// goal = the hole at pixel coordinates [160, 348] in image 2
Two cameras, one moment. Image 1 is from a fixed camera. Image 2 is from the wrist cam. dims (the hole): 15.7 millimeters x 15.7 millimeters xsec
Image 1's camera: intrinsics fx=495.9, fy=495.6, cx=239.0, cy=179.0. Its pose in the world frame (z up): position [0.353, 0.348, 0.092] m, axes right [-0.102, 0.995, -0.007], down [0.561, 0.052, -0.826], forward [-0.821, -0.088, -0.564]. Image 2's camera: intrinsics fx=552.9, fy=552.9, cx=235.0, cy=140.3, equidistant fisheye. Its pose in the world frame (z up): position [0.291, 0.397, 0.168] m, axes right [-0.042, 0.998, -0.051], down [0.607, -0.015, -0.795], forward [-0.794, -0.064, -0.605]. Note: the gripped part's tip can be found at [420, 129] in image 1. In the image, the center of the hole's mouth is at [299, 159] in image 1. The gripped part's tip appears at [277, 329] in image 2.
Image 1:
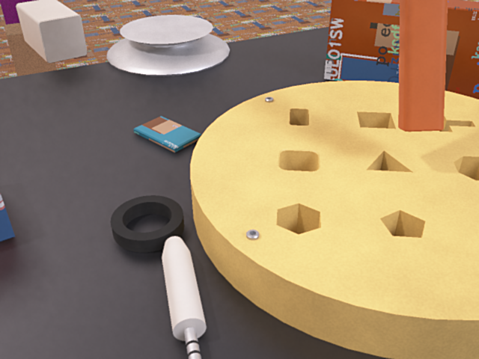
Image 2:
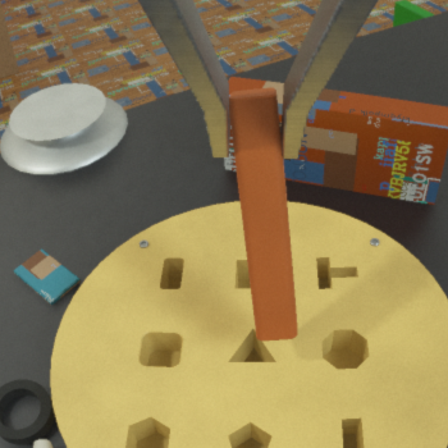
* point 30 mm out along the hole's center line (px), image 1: [303, 91]
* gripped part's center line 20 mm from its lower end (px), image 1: [421, 75]
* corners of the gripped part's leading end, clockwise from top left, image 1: [398, 128], [433, 127], [443, 130], [405, 132]
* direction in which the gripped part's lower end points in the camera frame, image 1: [0.05, 0.98, 0.20]
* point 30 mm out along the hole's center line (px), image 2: [147, 303]
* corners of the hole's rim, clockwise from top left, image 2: [143, 331], [183, 332], [178, 366], [137, 364]
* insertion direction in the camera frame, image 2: [0.05, 0.79, 0.60]
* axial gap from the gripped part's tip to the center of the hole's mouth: 16.7 mm
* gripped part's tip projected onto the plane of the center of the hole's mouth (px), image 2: [276, 353]
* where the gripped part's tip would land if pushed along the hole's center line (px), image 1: [411, 166]
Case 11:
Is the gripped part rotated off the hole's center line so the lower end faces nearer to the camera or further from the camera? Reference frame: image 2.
nearer
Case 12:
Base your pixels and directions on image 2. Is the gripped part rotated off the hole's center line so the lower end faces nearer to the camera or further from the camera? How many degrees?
23° nearer
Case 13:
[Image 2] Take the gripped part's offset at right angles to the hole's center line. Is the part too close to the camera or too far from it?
Too close
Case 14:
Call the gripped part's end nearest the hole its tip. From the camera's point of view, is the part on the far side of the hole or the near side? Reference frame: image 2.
The near side
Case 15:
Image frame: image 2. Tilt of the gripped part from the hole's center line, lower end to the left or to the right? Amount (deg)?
1° right
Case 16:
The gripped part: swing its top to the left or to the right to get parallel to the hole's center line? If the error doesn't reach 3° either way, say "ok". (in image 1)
right
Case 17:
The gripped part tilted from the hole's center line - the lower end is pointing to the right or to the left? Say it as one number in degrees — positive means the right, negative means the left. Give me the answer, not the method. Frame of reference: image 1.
8
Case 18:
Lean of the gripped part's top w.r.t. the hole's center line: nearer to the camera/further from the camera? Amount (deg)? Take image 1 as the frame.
22° further
